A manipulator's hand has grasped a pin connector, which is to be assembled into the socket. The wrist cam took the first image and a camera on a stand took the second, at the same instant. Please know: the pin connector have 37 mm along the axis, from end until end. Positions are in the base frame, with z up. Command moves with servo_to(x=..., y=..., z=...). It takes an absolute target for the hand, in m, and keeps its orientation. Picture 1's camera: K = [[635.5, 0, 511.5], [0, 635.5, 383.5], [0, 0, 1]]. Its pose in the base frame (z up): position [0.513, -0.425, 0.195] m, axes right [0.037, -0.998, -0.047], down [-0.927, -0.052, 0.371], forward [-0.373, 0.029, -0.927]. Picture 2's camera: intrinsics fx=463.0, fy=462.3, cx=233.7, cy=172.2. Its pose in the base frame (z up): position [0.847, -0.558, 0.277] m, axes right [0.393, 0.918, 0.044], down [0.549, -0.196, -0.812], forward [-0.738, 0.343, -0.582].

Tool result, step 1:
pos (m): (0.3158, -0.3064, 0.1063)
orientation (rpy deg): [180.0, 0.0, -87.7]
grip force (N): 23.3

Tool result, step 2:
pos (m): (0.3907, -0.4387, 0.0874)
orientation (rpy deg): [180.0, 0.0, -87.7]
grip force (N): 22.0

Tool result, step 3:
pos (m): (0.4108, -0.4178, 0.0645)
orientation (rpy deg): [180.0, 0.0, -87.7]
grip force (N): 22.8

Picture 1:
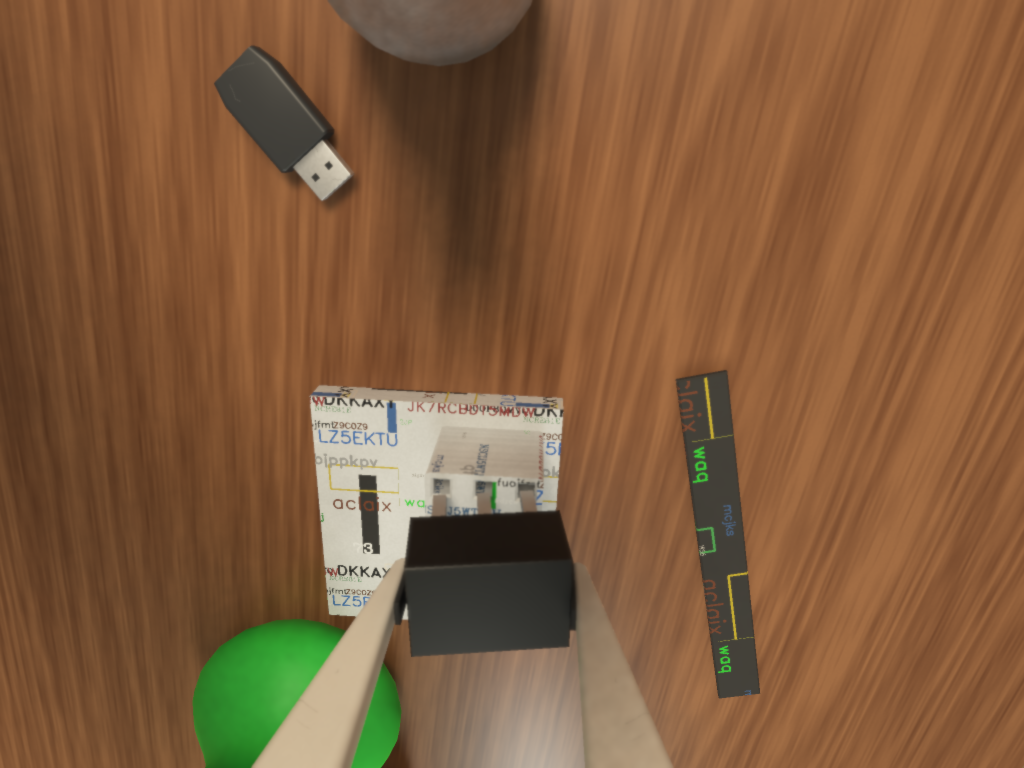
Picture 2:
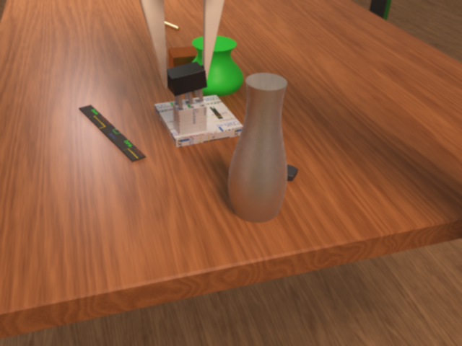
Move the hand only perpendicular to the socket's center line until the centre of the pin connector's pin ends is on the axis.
servo_to(x=0.4109, y=-0.4173, z=0.0645)

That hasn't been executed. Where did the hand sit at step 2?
(0.3907, -0.4387, 0.0874)
